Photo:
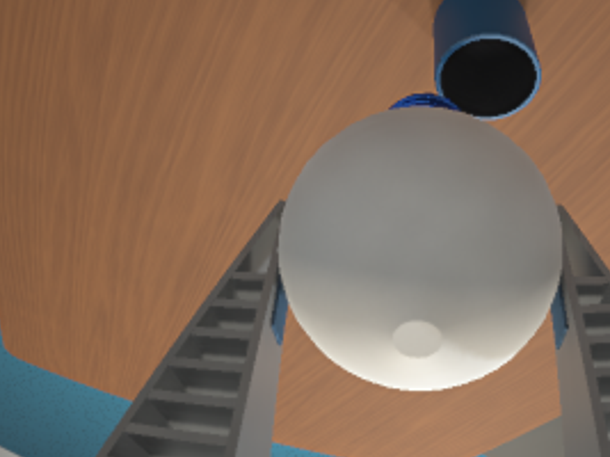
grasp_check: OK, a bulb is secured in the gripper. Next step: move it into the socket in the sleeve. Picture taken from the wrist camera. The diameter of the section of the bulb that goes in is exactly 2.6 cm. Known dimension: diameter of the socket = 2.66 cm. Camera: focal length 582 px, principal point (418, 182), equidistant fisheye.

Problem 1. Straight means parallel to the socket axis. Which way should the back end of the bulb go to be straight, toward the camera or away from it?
Away from the camera, by 20°.
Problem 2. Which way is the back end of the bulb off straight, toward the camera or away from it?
Toward the camera, by 20°.
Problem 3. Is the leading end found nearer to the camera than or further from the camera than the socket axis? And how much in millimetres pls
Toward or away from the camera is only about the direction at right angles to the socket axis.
Further, 9.8 mm
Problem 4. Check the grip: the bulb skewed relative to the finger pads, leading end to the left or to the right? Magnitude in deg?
Right, 1°
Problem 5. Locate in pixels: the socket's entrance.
(488, 79)
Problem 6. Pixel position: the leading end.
(424, 137)
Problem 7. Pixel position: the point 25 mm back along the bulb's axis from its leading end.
(422, 175)
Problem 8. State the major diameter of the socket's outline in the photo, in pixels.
97 px
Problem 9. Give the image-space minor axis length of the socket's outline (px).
78 px
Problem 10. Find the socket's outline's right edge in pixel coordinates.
(536, 77)
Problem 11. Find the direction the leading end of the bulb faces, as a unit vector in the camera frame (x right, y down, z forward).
[0.02, -0.43, 0.90]
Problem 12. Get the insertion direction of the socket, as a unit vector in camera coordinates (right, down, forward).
[0.01, -0.71, 0.70]
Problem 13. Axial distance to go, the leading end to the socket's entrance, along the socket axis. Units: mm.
10.8 mm
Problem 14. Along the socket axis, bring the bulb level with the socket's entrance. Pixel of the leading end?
(424, 112)
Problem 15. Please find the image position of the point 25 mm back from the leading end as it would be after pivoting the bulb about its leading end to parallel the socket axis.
(424, 205)
